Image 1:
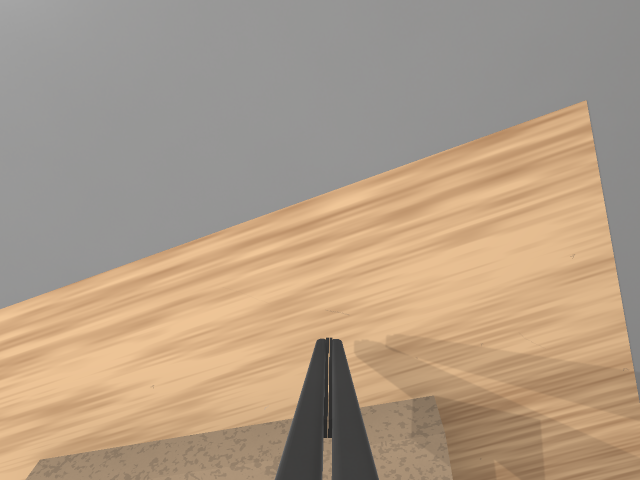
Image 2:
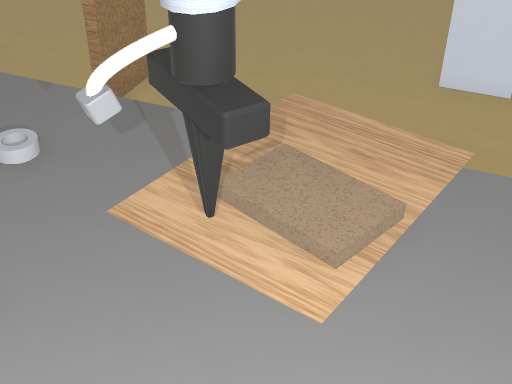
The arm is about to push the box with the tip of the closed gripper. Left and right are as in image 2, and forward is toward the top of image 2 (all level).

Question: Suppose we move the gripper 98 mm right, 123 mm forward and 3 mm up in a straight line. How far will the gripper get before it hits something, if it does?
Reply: About 36 mm
